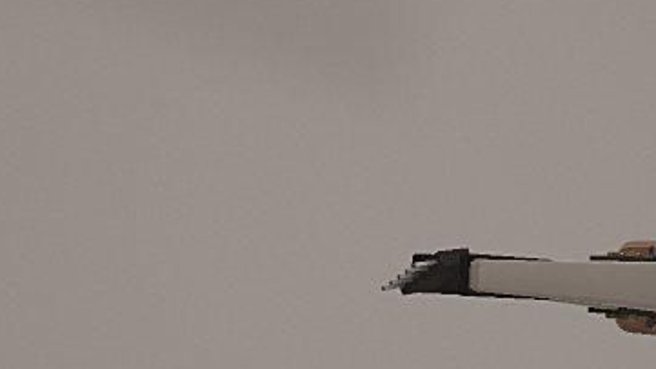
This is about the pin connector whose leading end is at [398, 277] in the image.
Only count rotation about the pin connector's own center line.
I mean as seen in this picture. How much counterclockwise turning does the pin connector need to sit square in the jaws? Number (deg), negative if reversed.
-26
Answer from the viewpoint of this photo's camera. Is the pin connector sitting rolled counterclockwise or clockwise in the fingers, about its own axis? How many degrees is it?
counterclockwise, 26°
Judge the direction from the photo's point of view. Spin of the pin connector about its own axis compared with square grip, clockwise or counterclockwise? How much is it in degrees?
counterclockwise, 26°
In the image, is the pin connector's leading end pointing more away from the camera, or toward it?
toward
